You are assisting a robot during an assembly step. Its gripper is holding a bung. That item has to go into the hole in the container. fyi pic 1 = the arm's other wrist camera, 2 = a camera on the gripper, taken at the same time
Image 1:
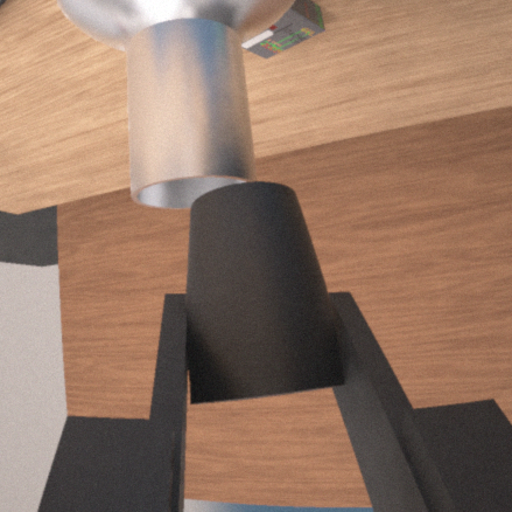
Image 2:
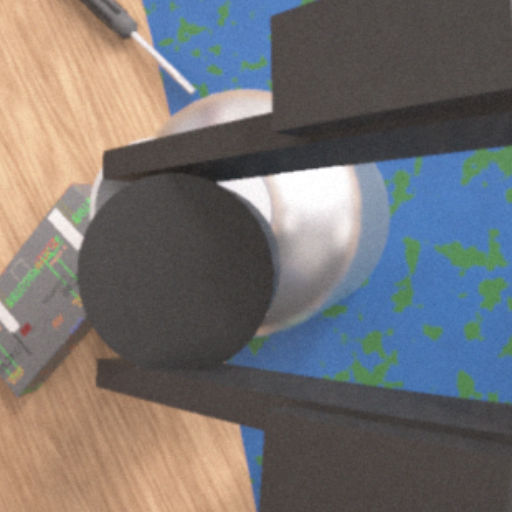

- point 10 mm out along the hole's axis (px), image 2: (134, 208)
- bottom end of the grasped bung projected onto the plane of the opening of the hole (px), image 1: (240, 169)
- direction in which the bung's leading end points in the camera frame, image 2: [0.31, -0.04, 0.95]
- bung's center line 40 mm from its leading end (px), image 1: (266, 382)
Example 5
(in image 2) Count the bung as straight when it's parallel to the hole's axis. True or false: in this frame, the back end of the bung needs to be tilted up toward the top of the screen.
True
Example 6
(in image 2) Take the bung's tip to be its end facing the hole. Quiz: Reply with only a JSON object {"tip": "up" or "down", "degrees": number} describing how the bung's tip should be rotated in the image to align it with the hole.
{"tip": "down", "degrees": 2}
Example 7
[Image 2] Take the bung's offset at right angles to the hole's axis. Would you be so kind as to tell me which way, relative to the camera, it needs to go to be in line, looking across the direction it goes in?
Away from the camera
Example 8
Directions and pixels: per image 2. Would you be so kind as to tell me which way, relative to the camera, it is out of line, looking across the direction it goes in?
Toward the camera
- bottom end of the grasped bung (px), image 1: (243, 204)
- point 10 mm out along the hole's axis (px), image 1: (197, 231)
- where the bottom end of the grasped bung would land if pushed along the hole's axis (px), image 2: (231, 256)
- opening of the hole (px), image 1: (194, 194)
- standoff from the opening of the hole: 8.2 mm
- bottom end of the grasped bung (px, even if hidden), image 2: (219, 257)
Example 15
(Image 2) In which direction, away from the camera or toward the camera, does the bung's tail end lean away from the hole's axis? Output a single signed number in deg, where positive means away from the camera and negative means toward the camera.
-9
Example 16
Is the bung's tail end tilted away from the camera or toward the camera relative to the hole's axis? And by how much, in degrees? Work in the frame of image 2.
toward, 9°
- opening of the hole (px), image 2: (152, 209)
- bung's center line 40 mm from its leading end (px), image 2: (176, 273)
